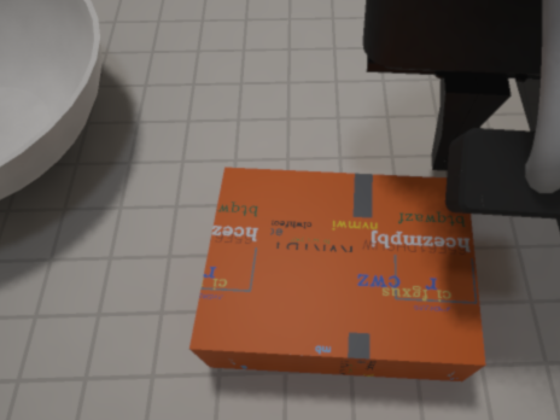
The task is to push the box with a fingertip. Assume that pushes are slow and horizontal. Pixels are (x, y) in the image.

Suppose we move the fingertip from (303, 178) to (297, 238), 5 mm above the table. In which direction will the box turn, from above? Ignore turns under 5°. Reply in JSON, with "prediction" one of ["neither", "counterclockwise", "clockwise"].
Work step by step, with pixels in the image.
In the image, it goes mostly down.
The center of mass is at (340, 271). Projected to the push's height, it's at (339, 281).
The push's line passes left of the center of mass.
Pushing down, left of the center of mass, turns it counterclockwise.
Answer: {"prediction": "counterclockwise"}
